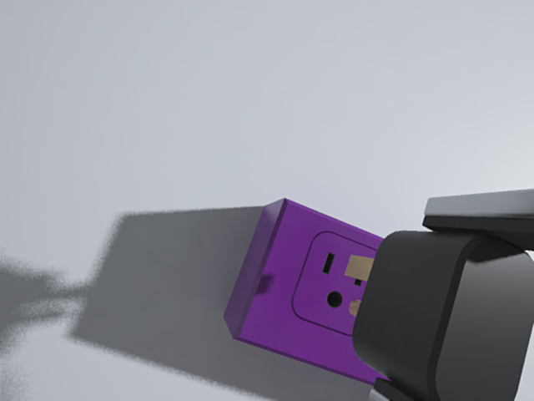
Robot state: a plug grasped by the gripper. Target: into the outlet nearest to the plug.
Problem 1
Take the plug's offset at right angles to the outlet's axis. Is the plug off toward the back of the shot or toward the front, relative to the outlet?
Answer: Toward the front
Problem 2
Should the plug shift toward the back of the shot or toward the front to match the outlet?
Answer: Toward the back
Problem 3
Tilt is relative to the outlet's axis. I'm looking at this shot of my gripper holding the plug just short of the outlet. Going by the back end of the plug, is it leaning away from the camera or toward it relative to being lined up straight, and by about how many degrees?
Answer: Away from the camera, 7°
